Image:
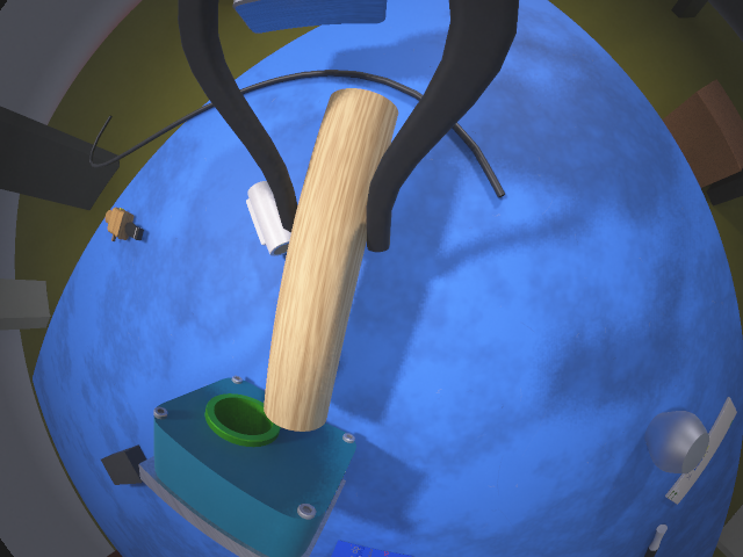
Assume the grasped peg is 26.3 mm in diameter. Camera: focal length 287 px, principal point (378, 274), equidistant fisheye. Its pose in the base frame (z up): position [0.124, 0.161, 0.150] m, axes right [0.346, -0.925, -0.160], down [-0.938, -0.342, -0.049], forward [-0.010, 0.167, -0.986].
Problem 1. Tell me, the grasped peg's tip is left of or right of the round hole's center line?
right
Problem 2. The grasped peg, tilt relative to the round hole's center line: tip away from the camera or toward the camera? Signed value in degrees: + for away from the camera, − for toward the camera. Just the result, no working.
+3
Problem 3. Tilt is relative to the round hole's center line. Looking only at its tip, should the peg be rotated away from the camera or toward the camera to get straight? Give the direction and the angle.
Toward the camera, 3°
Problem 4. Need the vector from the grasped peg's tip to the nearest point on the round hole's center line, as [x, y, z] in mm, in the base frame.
[0.0, 20.8, 3.9]
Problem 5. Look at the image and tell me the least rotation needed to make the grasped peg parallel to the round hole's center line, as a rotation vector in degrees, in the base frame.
[0, 6, -6]
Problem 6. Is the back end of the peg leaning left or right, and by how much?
Left, 7°
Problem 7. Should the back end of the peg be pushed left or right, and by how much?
Right, 7°
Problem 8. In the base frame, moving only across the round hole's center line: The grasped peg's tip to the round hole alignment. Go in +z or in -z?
+z
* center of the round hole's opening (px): (243, 415)
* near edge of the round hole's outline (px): (236, 432)
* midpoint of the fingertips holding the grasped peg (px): (333, 238)
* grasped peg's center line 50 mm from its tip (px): (316, 295)
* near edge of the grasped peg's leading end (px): (293, 430)
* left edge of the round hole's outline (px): (215, 404)
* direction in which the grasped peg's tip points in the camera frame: [-0.23, 0.97, 0.09]
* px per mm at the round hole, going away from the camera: 1.3
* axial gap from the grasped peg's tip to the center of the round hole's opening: 13.0 mm
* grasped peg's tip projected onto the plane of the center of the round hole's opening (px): (288, 434)
